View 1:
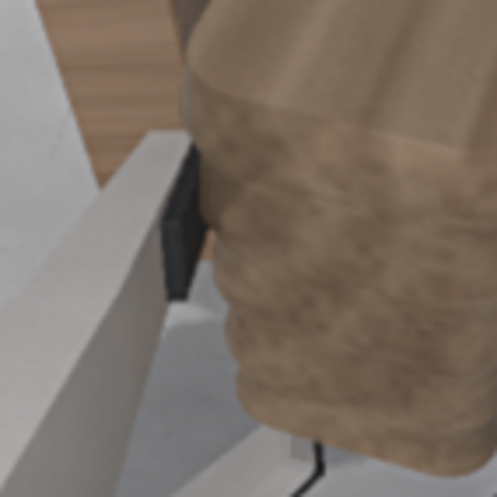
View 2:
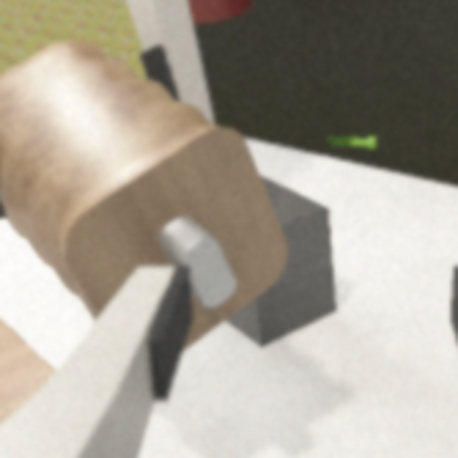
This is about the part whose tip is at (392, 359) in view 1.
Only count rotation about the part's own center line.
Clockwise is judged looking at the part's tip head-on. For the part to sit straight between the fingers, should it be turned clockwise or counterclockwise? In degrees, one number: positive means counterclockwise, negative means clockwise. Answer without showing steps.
-17

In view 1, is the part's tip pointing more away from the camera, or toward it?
away

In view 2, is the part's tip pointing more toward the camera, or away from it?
toward
